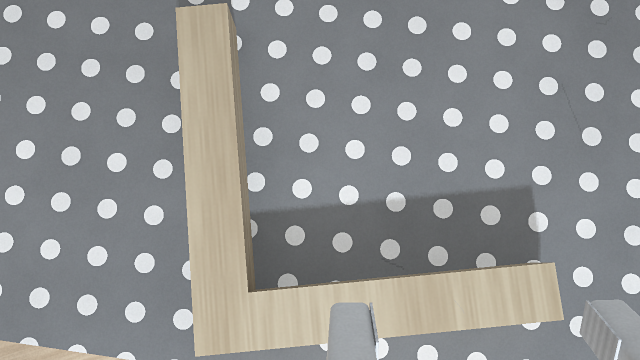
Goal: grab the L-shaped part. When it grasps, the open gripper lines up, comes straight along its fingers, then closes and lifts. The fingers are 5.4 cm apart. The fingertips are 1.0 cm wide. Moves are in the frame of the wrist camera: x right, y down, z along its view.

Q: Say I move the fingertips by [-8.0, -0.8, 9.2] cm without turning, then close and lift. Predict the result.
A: It's held firmly, and lifts cleanly.

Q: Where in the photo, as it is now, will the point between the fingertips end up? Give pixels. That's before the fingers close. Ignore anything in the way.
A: [229, 242]

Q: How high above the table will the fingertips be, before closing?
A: 1.4 cm

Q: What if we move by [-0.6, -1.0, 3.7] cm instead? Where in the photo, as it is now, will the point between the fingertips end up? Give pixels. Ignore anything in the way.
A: [424, 257]

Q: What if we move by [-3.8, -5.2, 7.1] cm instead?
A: [325, 136]
